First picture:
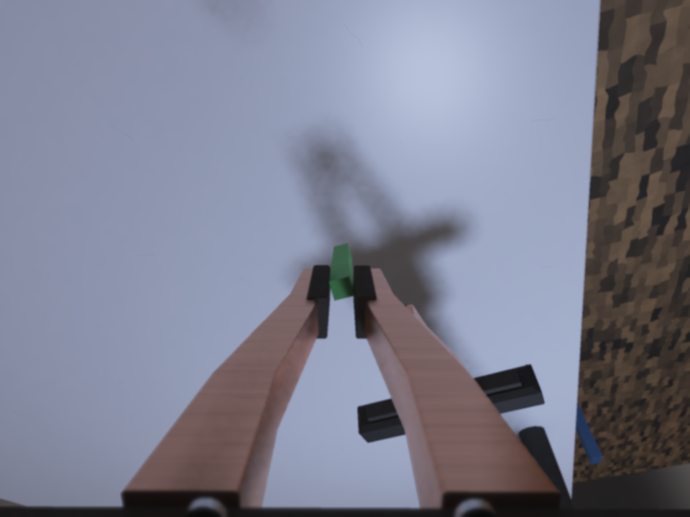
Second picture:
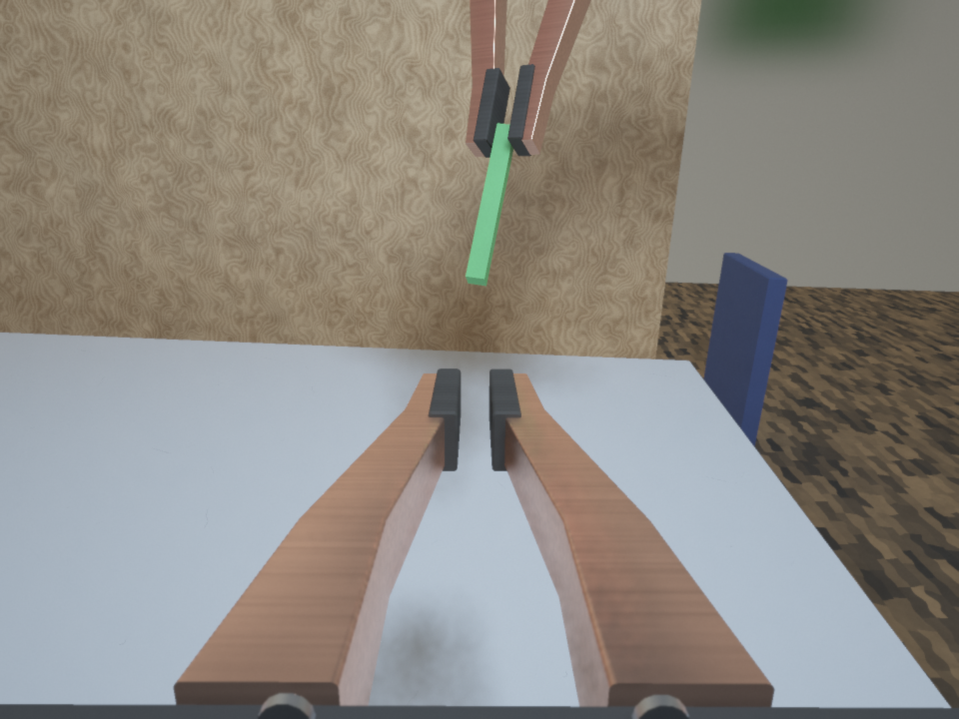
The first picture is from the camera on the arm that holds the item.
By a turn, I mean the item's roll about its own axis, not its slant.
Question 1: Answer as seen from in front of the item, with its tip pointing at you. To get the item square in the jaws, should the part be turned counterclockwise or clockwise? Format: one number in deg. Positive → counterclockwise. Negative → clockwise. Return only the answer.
+15
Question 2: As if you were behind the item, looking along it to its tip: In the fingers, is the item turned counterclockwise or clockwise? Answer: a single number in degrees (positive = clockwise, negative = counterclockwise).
-15
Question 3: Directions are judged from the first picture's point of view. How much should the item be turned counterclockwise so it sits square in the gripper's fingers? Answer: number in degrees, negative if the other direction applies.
-15
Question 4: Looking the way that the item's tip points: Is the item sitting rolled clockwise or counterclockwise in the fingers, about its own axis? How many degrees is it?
Counterclockwise, 15°
